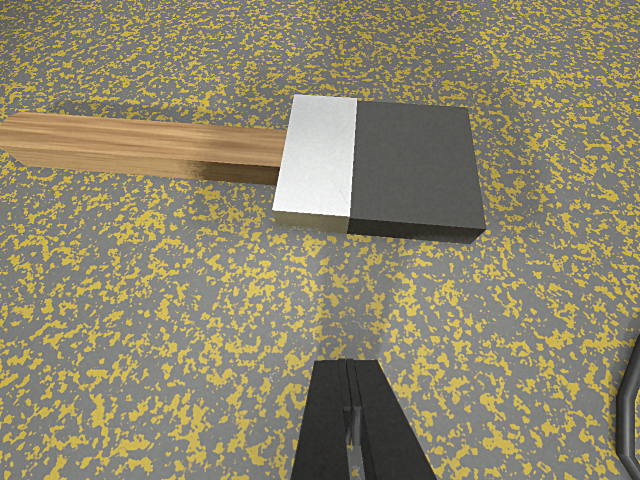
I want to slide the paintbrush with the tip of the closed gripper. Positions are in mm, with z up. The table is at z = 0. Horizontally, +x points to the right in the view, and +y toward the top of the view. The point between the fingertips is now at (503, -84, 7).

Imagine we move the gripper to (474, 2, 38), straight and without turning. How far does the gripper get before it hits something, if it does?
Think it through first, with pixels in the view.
Path of the gripper's tip: (345, 373) to (250, 69)
Height above the table: 7 mm to 38 mm
Nothing is in the way.
Answer: All the way
